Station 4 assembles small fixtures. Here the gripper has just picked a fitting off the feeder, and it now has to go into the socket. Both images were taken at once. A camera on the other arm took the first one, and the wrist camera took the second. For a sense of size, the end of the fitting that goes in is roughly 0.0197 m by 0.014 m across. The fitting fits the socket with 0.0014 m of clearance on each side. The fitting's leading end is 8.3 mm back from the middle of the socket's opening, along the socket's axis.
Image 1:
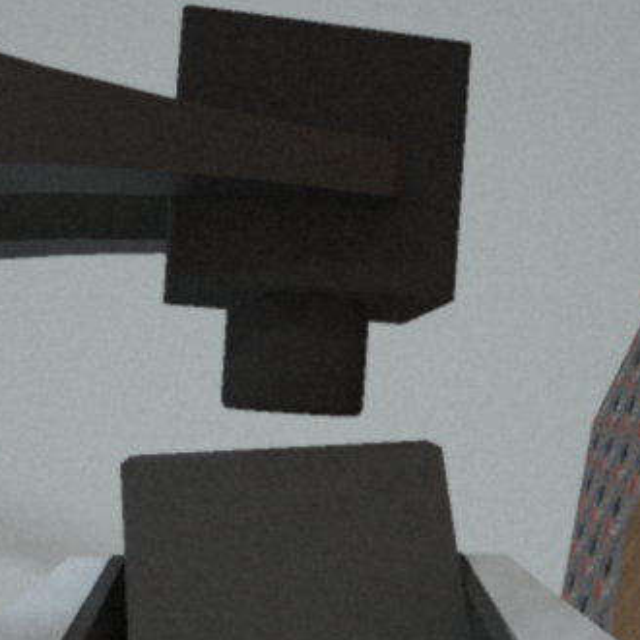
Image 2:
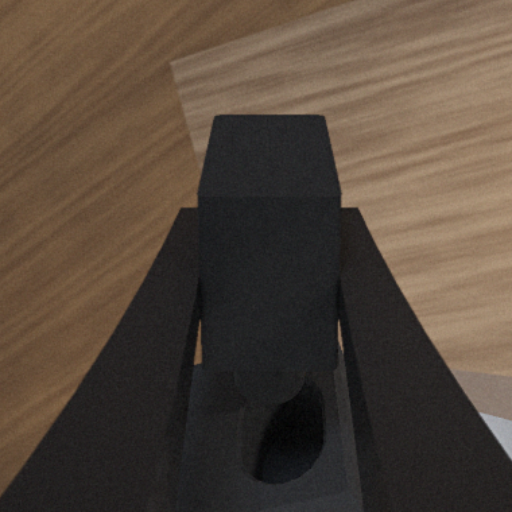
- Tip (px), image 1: (291, 411)
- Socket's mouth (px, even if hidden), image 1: (253, 472)
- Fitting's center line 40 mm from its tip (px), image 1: (310, 121)
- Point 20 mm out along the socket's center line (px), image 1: (241, 335)
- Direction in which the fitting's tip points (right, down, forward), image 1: [-0.06, 1.00, 0.01]
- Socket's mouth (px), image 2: (280, 424)
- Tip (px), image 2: (269, 369)
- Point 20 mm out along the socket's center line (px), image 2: (251, 350)
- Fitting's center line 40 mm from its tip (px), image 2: (269, 188)
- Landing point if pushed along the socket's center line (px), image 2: (281, 398)
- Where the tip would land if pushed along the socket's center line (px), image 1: (297, 470)
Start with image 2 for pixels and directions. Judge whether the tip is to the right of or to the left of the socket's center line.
Right
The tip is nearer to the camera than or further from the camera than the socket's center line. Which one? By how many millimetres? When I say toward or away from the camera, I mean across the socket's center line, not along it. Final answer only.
Further, 5.7 mm
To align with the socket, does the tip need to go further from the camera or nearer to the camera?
Nearer
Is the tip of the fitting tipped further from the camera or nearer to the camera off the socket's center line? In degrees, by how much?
Nearer, 2°
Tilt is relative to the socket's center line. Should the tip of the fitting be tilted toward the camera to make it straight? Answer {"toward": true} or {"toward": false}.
{"toward": false}
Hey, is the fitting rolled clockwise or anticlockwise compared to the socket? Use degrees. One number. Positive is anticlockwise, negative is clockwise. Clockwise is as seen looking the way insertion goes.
0
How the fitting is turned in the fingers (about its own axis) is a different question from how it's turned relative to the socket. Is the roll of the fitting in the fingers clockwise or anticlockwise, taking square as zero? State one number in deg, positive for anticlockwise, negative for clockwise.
0
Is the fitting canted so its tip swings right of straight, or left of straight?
Left
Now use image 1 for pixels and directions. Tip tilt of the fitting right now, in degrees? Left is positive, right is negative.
+9°
